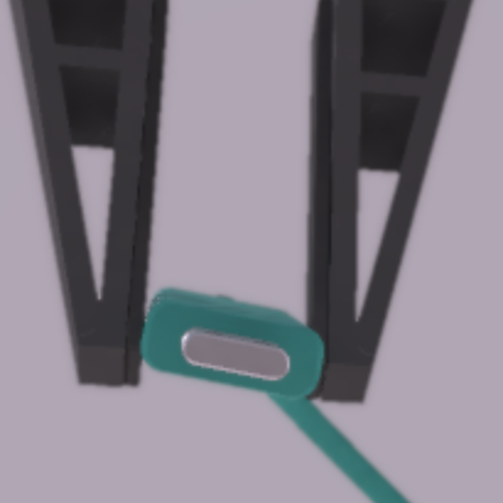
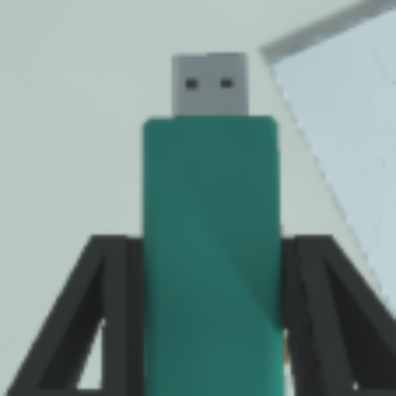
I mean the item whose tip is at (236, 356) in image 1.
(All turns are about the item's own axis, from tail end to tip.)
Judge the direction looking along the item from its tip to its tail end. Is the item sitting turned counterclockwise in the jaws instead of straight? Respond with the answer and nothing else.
no

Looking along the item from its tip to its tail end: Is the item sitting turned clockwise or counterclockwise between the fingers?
clockwise

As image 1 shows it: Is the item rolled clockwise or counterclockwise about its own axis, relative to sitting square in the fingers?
clockwise

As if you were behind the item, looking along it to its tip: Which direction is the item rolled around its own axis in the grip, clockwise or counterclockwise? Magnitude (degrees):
7.3° counterclockwise
